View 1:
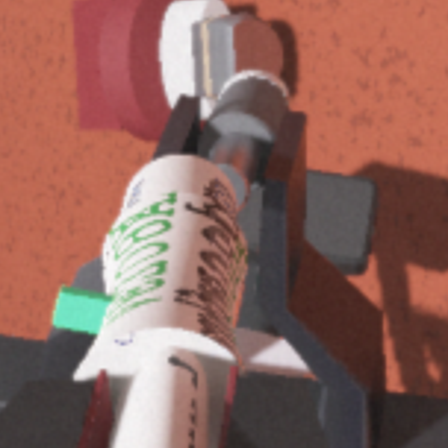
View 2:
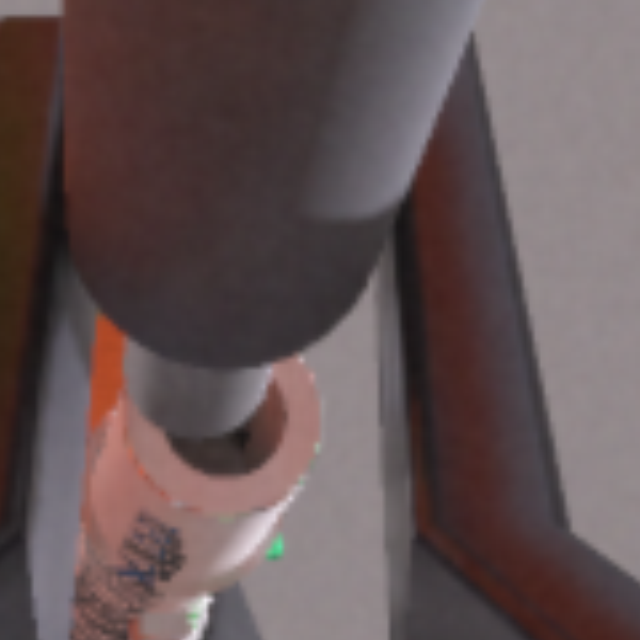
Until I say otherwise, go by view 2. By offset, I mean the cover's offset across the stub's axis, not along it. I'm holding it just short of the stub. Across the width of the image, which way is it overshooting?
To the right.

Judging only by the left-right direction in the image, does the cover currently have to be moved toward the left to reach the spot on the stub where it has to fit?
Yes

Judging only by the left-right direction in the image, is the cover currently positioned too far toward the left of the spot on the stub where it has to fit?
No

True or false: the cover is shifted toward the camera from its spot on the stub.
False

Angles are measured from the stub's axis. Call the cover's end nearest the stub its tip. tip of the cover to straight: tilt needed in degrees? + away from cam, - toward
-3.4°

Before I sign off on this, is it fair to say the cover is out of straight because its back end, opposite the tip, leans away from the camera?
No

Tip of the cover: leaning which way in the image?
Right

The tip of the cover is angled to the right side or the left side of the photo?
It is angled to the right side.
